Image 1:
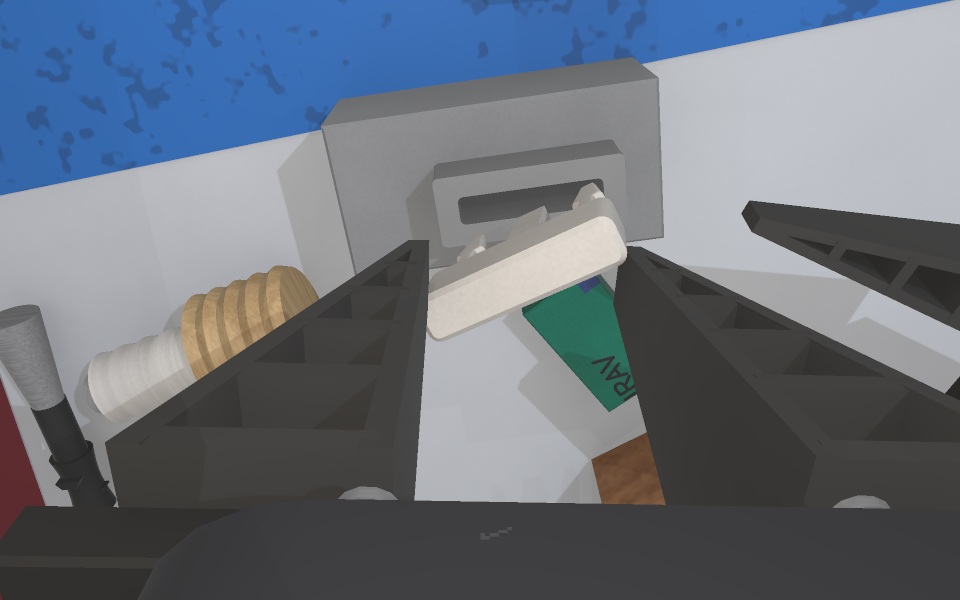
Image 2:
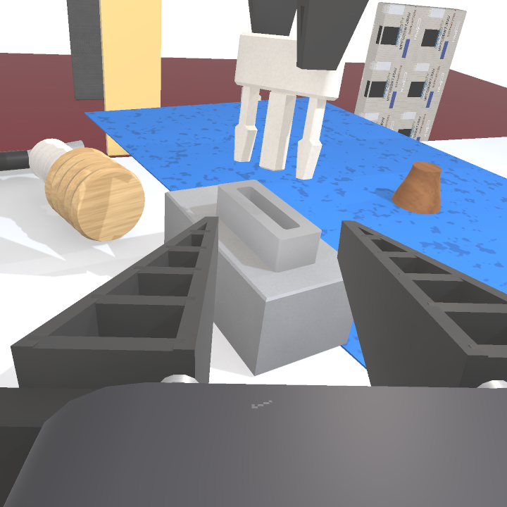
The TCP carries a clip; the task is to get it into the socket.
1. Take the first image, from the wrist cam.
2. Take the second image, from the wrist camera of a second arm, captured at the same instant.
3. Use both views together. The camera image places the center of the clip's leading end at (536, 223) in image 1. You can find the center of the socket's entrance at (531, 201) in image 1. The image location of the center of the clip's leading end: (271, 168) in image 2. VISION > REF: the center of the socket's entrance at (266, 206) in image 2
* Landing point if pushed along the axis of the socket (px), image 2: (266, 206)
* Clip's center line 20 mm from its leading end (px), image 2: (281, 106)
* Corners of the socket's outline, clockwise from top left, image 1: (457, 198), (603, 177), (605, 205), (461, 225)

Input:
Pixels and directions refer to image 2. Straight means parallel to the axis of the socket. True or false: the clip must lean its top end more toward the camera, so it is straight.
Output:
True

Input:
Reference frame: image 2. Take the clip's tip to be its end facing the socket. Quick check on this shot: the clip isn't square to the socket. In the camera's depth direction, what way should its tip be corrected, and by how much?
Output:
Away from the camera, 11°

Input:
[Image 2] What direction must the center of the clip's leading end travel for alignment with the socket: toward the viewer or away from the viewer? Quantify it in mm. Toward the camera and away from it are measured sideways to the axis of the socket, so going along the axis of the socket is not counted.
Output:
0.0 mm
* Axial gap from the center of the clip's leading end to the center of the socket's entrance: 13.7 mm
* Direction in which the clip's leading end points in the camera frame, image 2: [-0.14, 0.93, 0.34]
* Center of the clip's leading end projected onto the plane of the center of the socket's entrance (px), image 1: (531, 201)
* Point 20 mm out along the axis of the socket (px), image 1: (539, 234)

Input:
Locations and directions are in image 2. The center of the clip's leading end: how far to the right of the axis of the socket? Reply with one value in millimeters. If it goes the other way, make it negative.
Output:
0.0
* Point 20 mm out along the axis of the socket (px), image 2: (274, 150)

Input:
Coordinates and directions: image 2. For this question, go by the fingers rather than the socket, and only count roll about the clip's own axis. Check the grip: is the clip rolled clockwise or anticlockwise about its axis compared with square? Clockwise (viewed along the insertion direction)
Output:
Anticlockwise

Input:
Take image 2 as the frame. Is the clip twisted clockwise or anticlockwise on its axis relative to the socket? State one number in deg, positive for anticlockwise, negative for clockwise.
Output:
20
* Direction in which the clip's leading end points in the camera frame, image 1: [0.15, -0.34, 0.93]
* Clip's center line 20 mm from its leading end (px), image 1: (527, 249)
